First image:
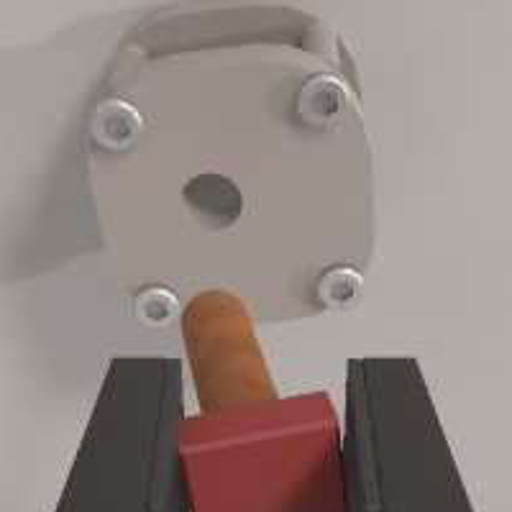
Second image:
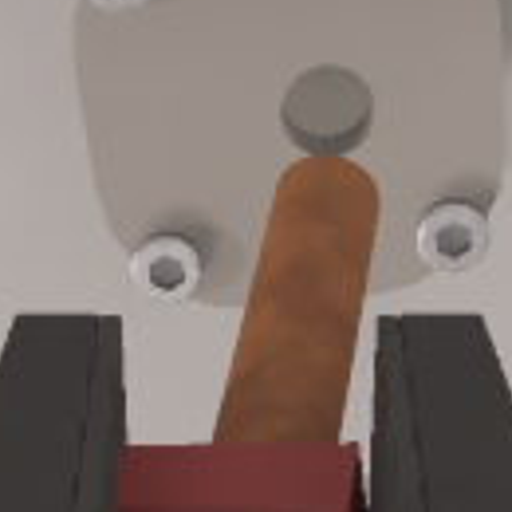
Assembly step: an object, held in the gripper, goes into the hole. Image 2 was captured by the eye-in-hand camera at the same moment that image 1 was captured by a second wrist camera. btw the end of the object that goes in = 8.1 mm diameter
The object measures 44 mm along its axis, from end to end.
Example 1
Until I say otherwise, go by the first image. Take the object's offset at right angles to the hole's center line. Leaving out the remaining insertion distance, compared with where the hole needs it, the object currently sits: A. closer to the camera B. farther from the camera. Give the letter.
B
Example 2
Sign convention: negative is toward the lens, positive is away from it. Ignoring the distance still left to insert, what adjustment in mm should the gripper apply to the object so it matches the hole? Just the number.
-1.6
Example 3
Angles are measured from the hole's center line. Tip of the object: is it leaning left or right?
Left.
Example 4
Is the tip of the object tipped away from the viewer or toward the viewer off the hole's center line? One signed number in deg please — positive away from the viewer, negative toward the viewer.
12
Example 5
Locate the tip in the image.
x=214, y=322
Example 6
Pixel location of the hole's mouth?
x=211, y=202
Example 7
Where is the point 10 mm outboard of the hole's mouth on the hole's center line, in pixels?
x=209, y=238
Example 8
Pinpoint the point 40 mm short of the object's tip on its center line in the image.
x=263, y=483
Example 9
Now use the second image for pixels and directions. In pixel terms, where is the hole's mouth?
x=328, y=112
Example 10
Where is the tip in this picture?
x=327, y=201
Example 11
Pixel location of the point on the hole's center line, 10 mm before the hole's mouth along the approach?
x=333, y=148
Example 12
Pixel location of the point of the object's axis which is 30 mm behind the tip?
x=274, y=450
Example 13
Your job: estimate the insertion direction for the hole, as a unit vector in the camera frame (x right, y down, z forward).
[-0.01, -0.53, 0.85]
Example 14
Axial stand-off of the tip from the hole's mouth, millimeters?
27.0 mm
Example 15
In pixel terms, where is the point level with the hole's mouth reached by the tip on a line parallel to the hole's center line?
x=316, y=93
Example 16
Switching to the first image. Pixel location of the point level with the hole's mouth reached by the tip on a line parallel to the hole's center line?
x=220, y=213
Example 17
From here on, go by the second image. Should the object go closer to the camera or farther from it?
Farther
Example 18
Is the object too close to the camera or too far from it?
Too close
